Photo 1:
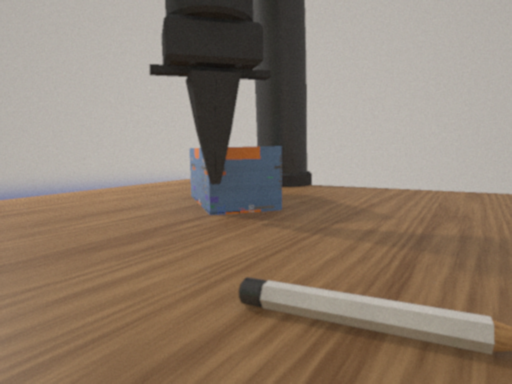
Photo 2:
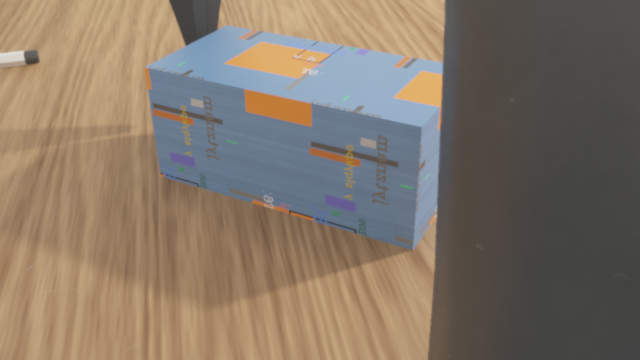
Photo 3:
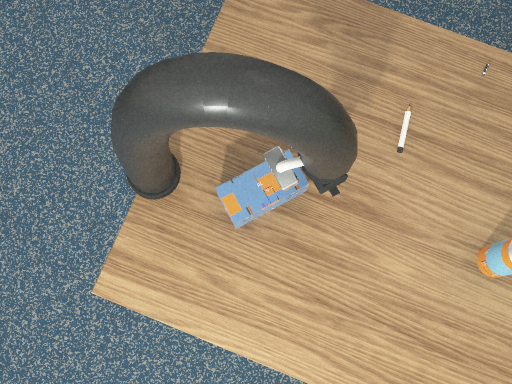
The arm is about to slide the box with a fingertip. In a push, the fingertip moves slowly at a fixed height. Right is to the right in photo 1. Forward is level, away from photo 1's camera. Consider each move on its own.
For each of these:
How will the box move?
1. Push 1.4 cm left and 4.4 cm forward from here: It slides, and turns clockwise by about 10° (seen from above).
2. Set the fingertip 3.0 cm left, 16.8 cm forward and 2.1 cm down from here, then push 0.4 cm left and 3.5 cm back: It slides, and turns counterclockwise by about 5° (seen from above).
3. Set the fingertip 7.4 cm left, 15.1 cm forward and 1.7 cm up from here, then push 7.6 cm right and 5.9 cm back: It slides, and turns clockwise by about 15° (seen from above).
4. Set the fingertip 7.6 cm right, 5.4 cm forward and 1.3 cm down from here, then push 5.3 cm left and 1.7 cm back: It slides, and turns clockwise by about 25° (seen from above).
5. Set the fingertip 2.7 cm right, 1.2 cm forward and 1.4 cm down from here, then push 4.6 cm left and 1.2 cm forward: It slides, and turns clockwise by about 20° (seen from above).
